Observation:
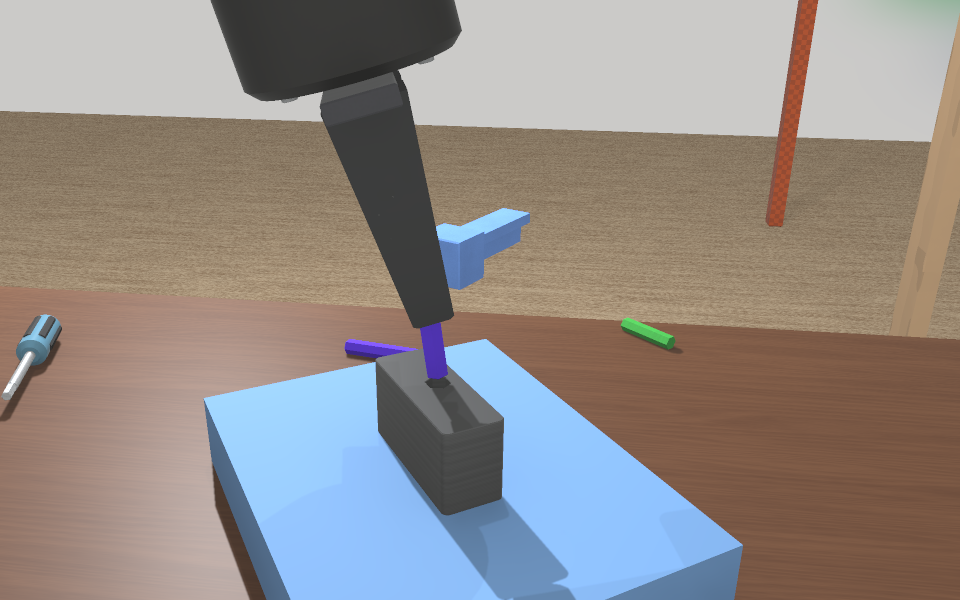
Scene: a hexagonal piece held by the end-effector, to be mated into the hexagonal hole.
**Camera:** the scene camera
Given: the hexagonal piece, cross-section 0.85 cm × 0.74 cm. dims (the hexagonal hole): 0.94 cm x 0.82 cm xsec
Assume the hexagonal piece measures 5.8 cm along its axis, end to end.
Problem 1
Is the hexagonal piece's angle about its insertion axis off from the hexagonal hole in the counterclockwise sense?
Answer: No.

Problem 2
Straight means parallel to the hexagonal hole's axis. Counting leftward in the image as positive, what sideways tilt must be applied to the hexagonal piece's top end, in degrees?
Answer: -7°

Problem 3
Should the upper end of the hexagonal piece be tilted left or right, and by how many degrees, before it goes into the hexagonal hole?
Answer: Right, 7 degrees
